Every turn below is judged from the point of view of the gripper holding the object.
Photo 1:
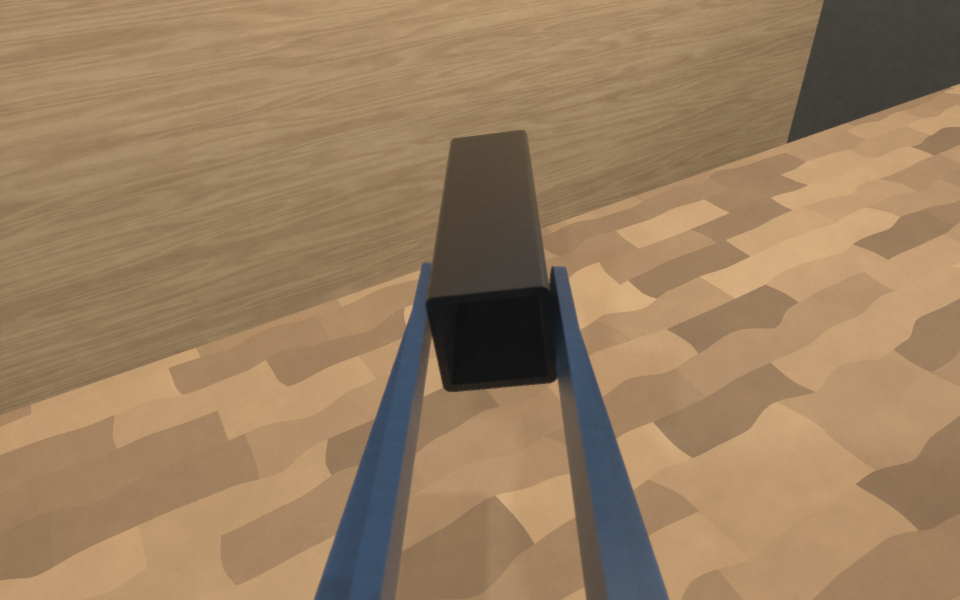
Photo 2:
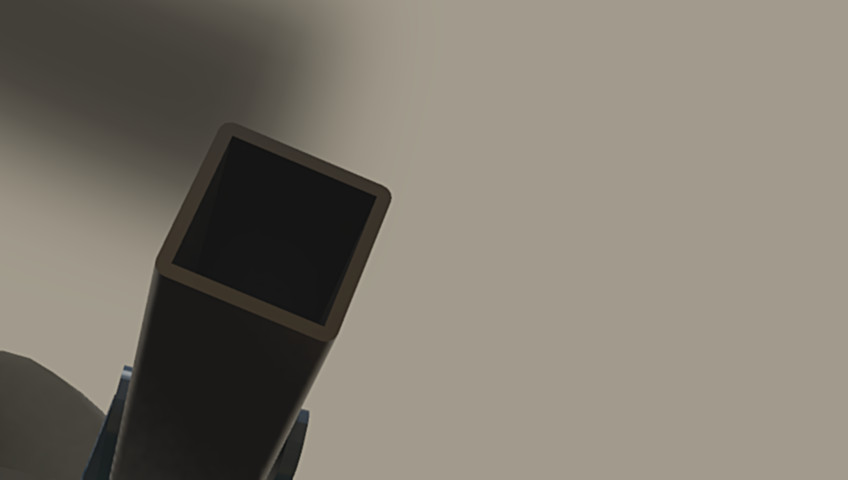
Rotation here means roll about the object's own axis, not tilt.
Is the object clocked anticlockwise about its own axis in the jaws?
Yes
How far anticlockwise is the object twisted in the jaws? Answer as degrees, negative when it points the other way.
9.0
